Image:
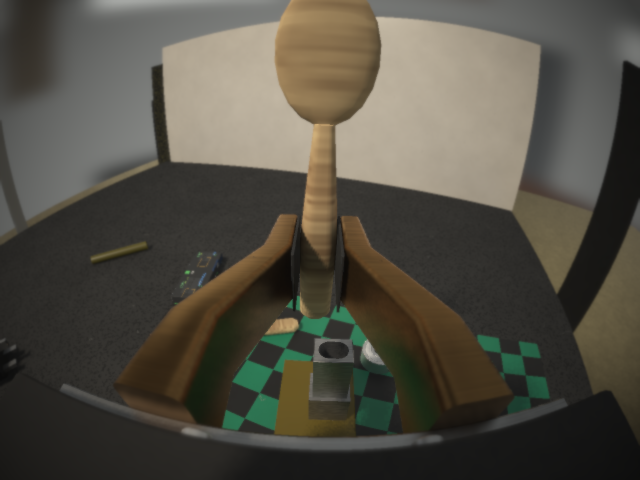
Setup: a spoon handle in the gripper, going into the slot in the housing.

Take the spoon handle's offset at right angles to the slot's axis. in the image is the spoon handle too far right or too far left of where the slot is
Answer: too far left

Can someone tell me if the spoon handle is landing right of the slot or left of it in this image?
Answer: It's landing left of it.

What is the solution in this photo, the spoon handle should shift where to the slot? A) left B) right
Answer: B

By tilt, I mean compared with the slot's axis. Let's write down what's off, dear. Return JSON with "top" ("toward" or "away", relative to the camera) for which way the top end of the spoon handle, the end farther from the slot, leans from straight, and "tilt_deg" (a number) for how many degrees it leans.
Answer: {"top": "toward", "tilt_deg": 8.1}

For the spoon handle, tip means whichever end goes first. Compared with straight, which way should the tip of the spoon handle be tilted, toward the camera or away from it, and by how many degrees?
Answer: Toward the camera, 8.1°

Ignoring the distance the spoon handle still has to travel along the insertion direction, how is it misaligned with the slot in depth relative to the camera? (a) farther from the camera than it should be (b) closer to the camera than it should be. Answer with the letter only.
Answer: a

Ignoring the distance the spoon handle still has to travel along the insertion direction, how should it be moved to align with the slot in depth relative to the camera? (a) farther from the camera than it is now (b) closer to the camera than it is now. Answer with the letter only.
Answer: b
